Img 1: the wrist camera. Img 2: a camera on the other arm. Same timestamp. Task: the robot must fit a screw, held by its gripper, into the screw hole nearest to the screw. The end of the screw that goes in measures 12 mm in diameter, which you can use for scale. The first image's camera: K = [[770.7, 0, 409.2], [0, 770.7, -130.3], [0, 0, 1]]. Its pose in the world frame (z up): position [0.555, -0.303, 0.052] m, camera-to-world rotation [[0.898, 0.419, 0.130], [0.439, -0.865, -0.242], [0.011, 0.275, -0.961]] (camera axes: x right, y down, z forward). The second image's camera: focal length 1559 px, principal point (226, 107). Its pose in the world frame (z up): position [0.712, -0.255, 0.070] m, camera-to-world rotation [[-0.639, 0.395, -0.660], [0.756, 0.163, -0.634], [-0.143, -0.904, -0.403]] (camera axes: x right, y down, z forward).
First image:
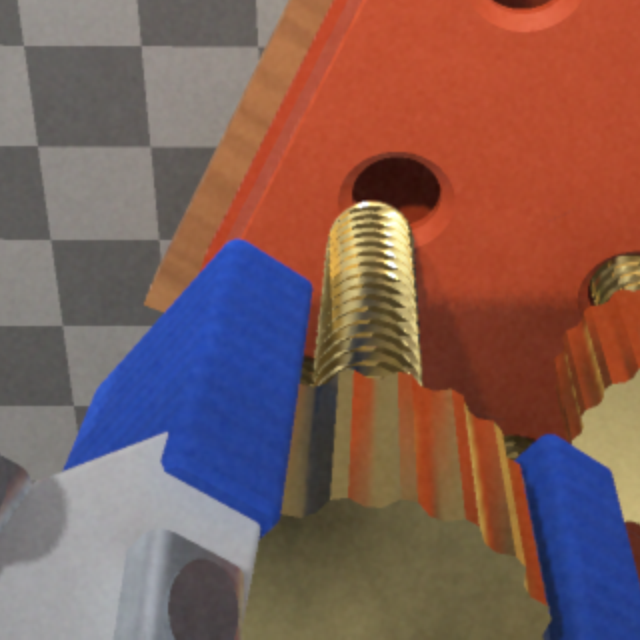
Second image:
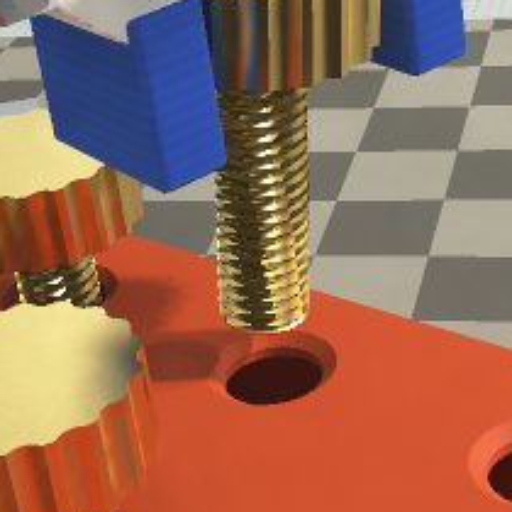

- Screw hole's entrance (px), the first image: (396, 202)
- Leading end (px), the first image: (370, 238)
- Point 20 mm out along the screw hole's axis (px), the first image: (395, 316)
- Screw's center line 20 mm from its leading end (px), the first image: (368, 349)
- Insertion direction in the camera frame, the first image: [-0.01, -0.27, 0.96]
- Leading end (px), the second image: (264, 311)
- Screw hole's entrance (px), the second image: (271, 366)
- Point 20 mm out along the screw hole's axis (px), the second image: (250, 230)
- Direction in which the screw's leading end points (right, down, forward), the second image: [0.03, 0.89, 0.46]
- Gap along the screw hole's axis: 6.1 mm
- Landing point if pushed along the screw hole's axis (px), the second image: (270, 350)
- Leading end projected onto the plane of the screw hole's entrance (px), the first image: (372, 207)

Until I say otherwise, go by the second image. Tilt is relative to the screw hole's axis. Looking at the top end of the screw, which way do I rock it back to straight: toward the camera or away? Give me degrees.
Away from the camera, 3.5°

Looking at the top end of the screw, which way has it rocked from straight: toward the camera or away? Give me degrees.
Toward the camera, 3.5°

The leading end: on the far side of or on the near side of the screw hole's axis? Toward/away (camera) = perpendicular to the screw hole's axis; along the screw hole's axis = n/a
Far side

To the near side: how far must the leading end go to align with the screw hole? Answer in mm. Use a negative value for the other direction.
3.7

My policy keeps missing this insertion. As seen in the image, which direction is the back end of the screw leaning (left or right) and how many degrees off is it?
Right, 6.2 degrees

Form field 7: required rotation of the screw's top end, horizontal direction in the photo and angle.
Left, 6.2°

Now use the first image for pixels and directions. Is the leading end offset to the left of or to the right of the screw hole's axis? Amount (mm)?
3.5 mm left

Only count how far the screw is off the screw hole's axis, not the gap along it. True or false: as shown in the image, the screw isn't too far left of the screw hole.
False
